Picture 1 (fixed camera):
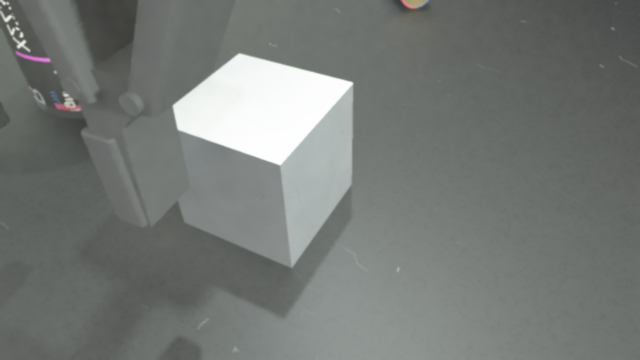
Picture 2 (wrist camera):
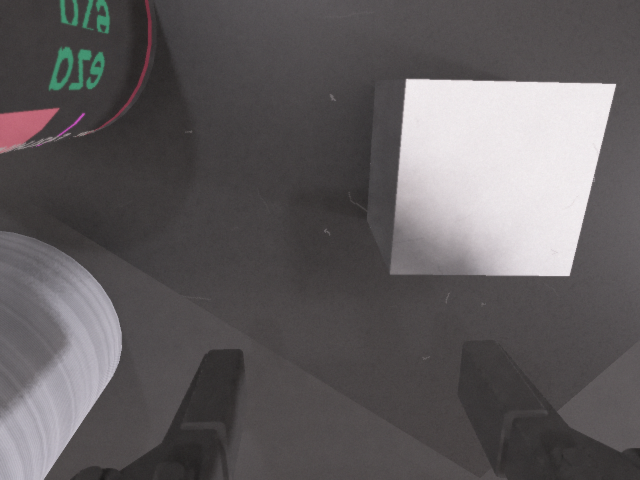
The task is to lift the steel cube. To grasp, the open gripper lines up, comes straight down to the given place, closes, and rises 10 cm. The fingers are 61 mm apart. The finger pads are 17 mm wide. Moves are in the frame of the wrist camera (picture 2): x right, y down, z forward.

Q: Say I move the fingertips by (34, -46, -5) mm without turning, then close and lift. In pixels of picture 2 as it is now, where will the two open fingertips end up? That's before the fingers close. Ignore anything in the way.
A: (368, 214) and (589, 208)

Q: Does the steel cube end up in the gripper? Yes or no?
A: Yes

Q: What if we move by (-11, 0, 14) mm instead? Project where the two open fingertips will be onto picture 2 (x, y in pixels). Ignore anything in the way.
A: (219, 362) and (411, 356)

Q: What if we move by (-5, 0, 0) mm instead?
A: (227, 376) and (440, 369)

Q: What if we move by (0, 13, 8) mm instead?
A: (250, 412) and (450, 404)

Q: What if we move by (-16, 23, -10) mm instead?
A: (176, 477) and (410, 468)

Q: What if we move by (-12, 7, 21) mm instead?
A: (221, 377) and (403, 371)
